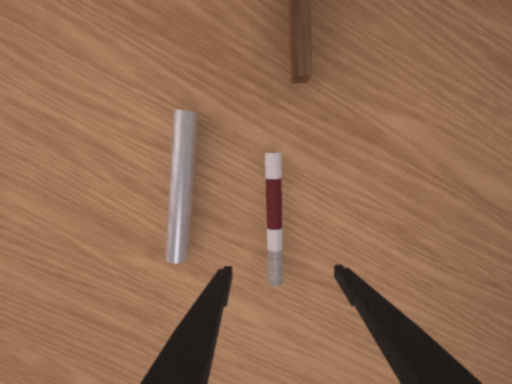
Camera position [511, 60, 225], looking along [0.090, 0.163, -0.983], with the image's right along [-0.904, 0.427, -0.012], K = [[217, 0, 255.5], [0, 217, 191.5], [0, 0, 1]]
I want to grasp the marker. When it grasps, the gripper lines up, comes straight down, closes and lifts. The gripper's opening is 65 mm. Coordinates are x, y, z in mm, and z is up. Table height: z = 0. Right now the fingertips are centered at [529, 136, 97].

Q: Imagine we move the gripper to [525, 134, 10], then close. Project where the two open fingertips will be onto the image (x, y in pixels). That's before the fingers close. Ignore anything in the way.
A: [245, 222] and [308, 222]

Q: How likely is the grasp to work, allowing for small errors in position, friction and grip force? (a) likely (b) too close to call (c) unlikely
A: b

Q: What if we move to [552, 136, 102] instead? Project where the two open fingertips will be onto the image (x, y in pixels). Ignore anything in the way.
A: [200, 289] and [303, 288]

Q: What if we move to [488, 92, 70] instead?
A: [261, 178] and [352, 176]

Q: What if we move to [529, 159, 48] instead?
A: [250, 263] and [324, 262]

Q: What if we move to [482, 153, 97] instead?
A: [311, 264] and [413, 263]

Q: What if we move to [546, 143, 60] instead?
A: [223, 262] and [302, 261]

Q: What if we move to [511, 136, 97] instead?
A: [258, 260] and [361, 259]

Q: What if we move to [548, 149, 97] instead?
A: [217, 298] and [315, 297]

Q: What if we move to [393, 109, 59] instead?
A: [387, 142] and [476, 140]
